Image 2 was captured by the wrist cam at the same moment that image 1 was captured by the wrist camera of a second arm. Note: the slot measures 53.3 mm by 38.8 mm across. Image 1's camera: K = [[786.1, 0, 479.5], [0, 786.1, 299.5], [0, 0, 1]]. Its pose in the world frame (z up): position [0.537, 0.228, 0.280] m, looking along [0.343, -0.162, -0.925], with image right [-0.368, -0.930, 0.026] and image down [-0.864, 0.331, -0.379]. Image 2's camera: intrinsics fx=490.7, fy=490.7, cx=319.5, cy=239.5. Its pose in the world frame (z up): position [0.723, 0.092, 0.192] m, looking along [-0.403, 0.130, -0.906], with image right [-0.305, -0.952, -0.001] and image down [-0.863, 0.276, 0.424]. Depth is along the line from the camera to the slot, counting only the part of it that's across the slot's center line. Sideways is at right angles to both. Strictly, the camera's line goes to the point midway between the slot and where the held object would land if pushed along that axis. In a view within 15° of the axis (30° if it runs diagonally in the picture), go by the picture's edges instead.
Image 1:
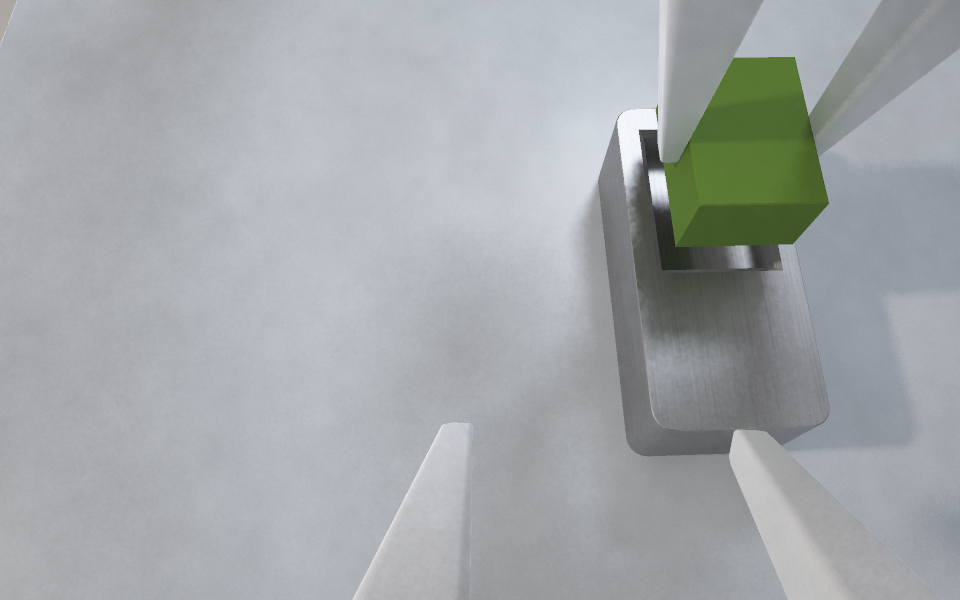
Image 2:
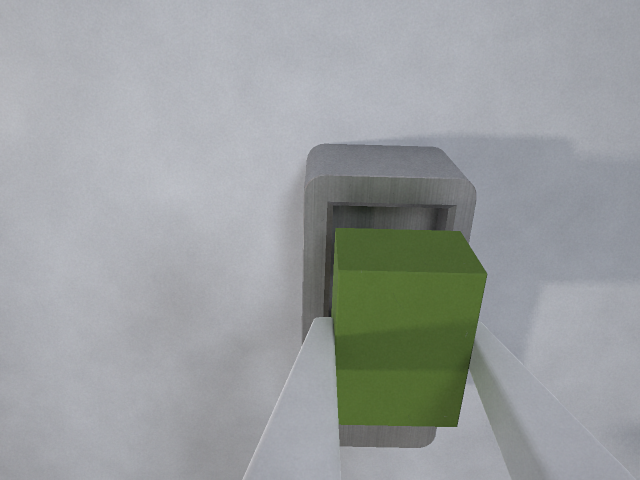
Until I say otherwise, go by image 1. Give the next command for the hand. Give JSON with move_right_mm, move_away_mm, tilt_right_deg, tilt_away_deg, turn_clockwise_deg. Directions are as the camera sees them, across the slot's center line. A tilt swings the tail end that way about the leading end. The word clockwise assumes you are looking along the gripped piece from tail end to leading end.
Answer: {"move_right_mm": 0.0, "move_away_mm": 0.2, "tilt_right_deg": 0, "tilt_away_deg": 0, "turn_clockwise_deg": 0}
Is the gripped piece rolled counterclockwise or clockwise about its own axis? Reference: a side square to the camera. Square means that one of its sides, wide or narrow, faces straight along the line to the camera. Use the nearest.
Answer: counterclockwise
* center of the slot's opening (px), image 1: [708, 197]
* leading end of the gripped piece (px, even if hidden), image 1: [721, 175]
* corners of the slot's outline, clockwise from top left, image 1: [644, 134], [749, 132], [776, 265], [663, 267]
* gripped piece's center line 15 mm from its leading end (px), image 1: [736, 150]
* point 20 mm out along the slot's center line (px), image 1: [726, 167]
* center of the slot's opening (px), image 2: [384, 279]
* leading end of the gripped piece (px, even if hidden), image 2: [390, 302]
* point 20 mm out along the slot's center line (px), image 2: [392, 310]
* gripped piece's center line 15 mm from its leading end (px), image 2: [396, 329]
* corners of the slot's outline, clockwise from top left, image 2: [333, 207], [450, 210], [430, 341], [327, 339]
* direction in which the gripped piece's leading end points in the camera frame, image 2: [0.00, -0.42, 0.91]
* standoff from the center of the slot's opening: 15.0 mm
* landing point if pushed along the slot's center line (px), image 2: [384, 279]
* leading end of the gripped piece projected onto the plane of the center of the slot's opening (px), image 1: [708, 197]
